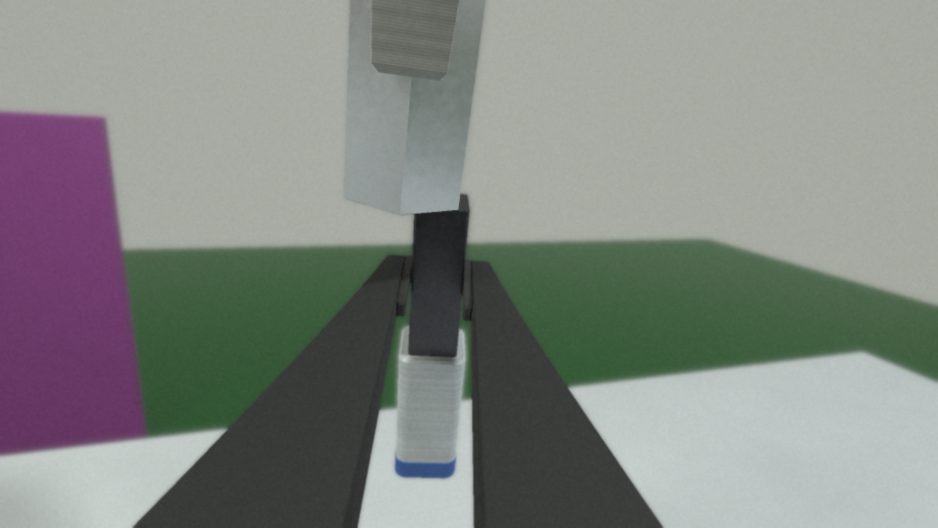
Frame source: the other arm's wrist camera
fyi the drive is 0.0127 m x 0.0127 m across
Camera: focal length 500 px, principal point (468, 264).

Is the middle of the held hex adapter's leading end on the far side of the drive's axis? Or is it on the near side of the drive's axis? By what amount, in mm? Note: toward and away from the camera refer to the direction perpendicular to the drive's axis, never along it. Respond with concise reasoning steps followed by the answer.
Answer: Leading end at (402, 195), drive at (442, 200)
Gap along the axis ≈ 0.9 mm
Pushed straight on, it lands at (402, 199)
Its miss has a component of 0.8 px to the near side
Scale that way ≈ 1.41 px/mm
Offset = 0.8 / 1.41 = 0.6 mm
So: near side, 0.6 mm
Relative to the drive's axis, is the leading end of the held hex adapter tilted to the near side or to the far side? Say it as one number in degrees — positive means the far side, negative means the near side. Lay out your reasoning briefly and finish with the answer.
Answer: If it were straight, the held hex adapter would be seen about 71° from end-on
It's seen about 73° from end-on
Its rear end leans 73 - 71 = 2° to the far side, so its leading end points to the near side
So: -2
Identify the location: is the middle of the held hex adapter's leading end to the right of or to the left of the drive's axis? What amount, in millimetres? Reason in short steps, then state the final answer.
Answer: Leading end at (402, 195), drive at (442, 200)
Gap along the axis ≈ 0.9 mm
Pushed straight on, it lands at (402, 199)
Its miss has a component of 39.9 px left
Scale that way ≈ 4.31 px/mm
Offset = 39.9 / 4.31 = 9.3 mm
So: left, 9.3 mm
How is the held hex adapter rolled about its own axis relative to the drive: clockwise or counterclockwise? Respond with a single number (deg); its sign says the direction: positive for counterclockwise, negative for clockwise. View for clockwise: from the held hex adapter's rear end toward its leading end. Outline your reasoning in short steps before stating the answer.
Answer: Across its leading end, its midline runs from (347, 189) to (456, 200)
Matched to the drive, that would run from (347, 188) to (456, 201)
So it's rolled about 2° counterclockwise
So: 2
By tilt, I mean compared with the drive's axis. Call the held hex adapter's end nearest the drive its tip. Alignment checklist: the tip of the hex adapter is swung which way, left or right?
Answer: left
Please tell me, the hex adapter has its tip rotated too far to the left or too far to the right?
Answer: Too far to the left.
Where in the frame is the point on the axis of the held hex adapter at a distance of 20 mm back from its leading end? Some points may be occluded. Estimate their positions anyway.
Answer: (410, 105)
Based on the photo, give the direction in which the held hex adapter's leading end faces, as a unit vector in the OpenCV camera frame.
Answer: [-0.14, 0.90, 0.41]
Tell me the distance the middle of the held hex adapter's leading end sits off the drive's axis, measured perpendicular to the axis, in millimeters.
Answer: 9.3 mm
